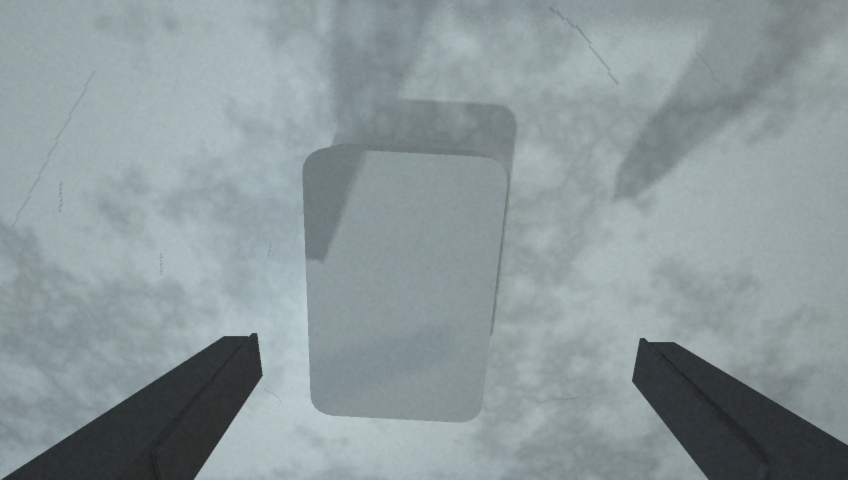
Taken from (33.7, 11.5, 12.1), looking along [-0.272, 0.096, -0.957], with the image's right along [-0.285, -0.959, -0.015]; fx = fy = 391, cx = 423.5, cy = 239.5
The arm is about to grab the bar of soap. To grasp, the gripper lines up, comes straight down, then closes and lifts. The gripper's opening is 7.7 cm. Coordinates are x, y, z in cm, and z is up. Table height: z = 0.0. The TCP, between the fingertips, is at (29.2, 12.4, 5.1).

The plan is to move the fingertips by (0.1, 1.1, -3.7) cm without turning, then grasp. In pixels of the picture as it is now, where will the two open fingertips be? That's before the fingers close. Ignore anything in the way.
(276, 288) and (534, 291)

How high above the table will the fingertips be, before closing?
1.4 cm

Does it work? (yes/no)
yes
